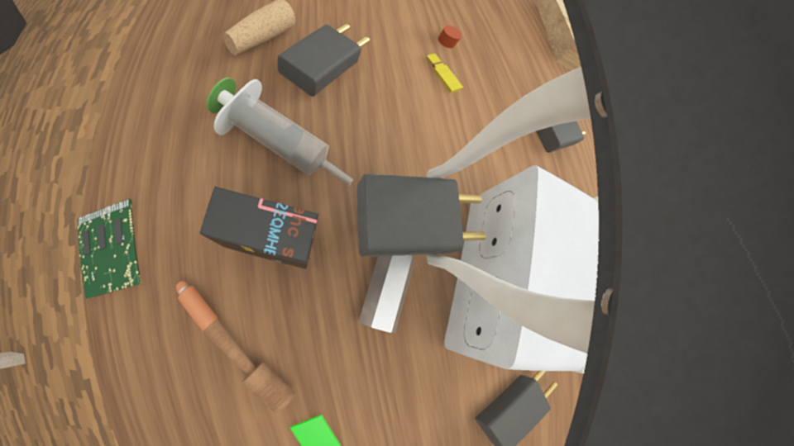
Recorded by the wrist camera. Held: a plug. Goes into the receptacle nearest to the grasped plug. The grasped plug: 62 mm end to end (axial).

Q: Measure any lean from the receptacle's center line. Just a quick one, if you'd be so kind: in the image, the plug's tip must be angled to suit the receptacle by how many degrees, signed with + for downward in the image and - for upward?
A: +16°
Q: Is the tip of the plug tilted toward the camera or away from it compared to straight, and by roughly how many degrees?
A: Away from the camera, 7°
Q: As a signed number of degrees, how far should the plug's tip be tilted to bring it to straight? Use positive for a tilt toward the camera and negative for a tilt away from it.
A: +7°
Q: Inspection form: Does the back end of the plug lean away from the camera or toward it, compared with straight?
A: The back end leans 7° toward the camera.
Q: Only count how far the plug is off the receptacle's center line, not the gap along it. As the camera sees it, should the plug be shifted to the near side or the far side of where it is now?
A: the far side
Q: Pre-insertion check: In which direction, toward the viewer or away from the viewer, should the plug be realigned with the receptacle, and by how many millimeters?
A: Away from the viewer, 2.0 mm
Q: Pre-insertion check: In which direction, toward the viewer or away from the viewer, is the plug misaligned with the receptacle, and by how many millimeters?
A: Toward the viewer, 2.0 mm
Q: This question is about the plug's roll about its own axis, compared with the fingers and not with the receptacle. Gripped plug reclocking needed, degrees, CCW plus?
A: -11°
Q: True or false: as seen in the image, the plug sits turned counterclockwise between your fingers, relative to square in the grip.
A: True
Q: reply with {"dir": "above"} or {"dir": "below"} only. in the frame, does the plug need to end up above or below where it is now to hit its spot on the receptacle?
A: {"dir": "below"}
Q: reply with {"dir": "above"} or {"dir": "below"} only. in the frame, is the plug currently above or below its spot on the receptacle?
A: {"dir": "above"}
